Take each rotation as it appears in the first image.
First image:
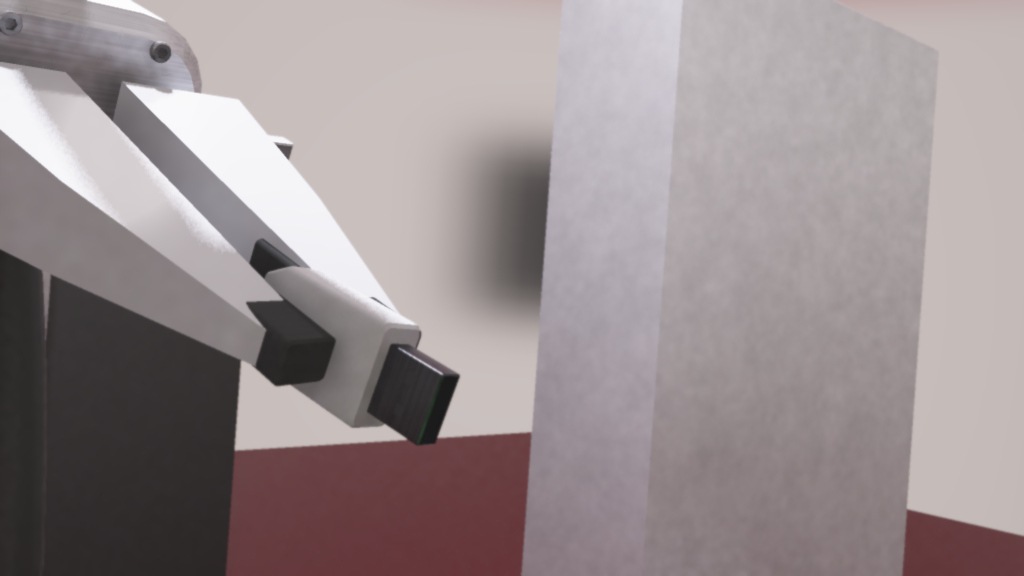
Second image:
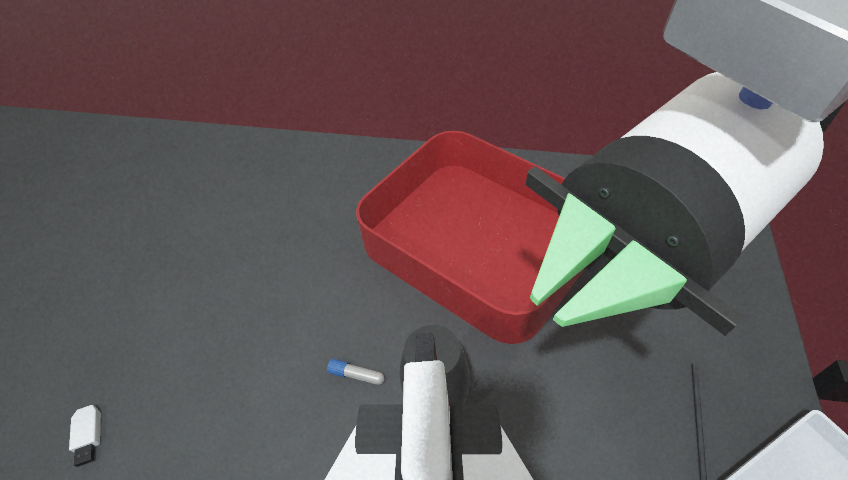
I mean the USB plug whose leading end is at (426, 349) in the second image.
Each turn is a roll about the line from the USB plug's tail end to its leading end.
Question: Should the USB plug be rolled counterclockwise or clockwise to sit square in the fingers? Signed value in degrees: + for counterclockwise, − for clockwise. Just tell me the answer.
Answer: 7
